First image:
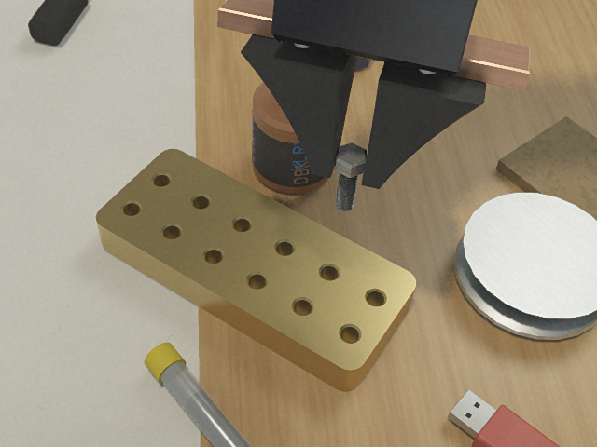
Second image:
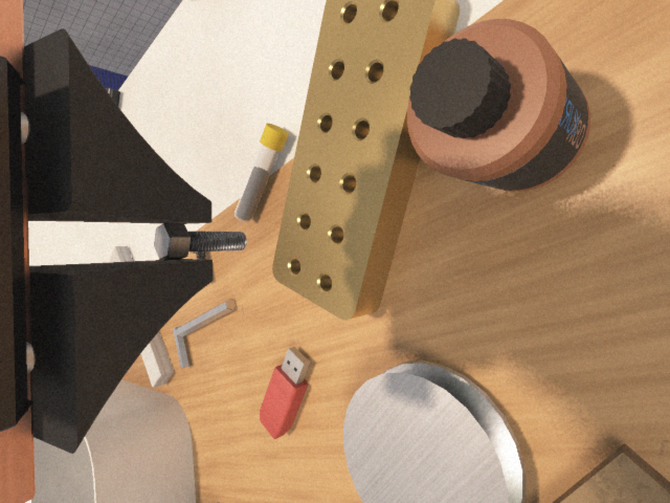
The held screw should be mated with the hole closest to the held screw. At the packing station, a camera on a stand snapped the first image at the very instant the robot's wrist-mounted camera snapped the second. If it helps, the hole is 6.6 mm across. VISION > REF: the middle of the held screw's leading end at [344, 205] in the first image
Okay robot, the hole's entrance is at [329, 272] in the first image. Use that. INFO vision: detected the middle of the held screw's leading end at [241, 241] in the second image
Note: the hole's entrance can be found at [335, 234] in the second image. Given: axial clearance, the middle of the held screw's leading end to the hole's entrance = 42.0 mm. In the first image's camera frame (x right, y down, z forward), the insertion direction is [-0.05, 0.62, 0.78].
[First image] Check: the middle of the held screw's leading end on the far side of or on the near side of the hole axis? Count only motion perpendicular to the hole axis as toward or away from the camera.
near side
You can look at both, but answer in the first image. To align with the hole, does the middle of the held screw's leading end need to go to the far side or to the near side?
far side
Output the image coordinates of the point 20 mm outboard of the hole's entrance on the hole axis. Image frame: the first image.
[334, 239]
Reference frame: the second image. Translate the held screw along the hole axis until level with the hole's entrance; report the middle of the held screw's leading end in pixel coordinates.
[332, 239]
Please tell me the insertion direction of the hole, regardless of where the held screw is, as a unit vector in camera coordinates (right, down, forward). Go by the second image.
[0.66, -0.02, 0.75]
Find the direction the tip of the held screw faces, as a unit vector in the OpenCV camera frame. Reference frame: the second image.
[0.66, -0.02, 0.75]
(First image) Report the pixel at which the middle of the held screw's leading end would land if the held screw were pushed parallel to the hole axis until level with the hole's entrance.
[333, 277]
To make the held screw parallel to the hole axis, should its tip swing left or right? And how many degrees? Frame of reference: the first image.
0.1° left
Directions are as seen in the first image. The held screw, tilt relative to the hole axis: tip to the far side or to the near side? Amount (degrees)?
0.0°
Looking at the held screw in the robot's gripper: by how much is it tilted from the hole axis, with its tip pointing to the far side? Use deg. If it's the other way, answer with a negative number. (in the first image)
0.0
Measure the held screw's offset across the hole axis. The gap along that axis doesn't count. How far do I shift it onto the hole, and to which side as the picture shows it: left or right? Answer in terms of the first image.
1.7 mm to the left
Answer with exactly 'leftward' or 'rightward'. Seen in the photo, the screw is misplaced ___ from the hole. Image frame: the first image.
rightward
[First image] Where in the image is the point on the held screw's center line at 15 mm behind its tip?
[348, 175]
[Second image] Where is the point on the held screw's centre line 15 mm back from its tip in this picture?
[196, 241]
